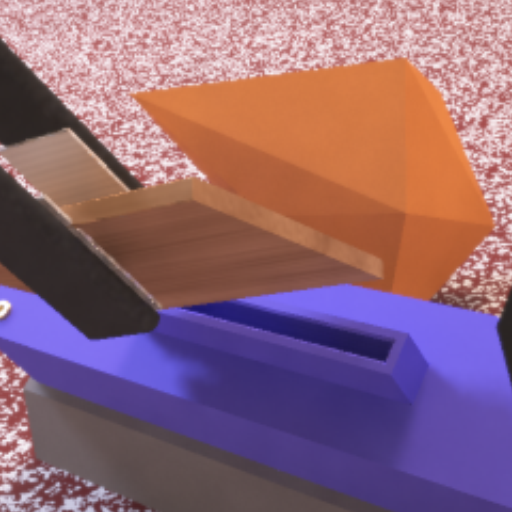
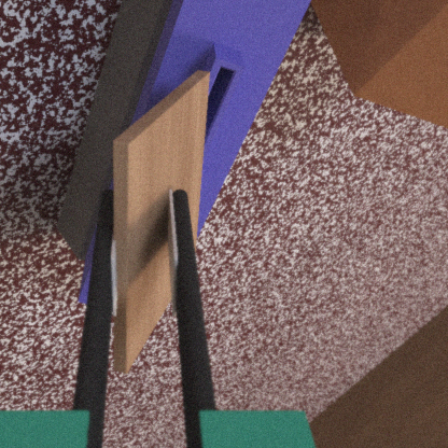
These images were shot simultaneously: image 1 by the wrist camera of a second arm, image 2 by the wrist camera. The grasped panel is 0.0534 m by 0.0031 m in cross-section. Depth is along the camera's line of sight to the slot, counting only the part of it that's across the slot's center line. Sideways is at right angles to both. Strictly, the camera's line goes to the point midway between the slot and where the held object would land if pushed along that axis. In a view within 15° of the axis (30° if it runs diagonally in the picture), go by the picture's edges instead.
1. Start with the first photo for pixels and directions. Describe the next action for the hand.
Tilt the grasped panel's rear end 18° to the right and 10° further from the camera, pivoting on its leading end. Turn it 18° clockwise, as seen from its rear end. Shift the grasped panel 1.7 mm to the left and 1.1 mm nearer to the camera. Then slide it straight in.
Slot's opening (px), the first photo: (246, 314)
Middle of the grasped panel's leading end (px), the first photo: (238, 290)
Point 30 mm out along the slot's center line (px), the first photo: (165, 218)
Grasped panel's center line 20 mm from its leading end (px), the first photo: (167, 266)
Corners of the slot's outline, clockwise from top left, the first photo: (134, 277), (392, 341), (384, 360), (125, 293)
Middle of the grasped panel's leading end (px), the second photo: (196, 172)
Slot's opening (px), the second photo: (188, 161)
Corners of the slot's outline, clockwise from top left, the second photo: (220, 67), (234, 72), (162, 237), (151, 234)
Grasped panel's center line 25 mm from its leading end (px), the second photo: (164, 214)
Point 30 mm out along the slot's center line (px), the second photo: (191, 228)
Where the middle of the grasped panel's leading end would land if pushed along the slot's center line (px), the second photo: (195, 162)
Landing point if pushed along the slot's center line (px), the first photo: (250, 304)
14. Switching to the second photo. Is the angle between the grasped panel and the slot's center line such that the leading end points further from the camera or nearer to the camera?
Further
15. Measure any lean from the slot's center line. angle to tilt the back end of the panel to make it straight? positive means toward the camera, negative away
-9°
